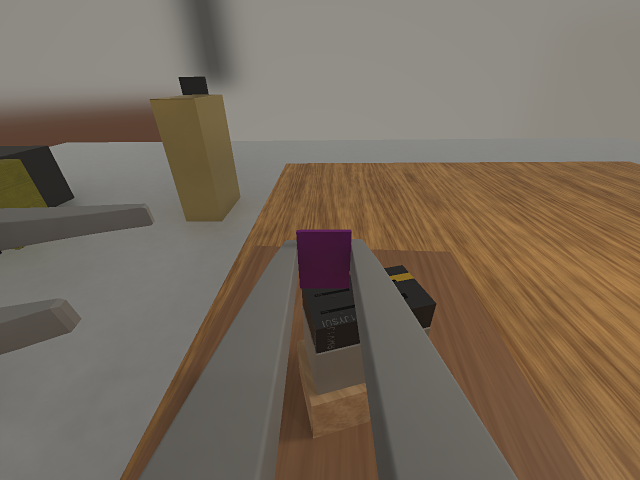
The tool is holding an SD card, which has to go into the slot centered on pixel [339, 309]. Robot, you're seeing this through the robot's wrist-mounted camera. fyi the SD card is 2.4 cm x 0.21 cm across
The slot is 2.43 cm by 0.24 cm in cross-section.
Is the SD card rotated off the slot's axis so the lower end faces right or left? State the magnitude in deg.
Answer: 0.0°

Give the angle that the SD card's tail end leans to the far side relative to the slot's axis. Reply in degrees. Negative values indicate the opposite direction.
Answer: 0.3

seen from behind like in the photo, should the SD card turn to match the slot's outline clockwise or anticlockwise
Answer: anticlockwise

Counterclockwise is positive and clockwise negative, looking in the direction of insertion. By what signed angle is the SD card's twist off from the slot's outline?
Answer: -15.0°

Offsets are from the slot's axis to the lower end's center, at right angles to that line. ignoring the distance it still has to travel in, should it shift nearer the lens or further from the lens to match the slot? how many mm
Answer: further from the lens, 19.7 mm

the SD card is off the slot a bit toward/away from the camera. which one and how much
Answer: toward, 19.7 mm
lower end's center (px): (324, 287)
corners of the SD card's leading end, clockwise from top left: (300, 286), (348, 285), (348, 288), (299, 288)
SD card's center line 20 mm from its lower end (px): (324, 253)
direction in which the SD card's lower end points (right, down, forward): [0.01, 0.86, 0.51]
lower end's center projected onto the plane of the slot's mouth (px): (324, 334)
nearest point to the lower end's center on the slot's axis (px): (340, 264)
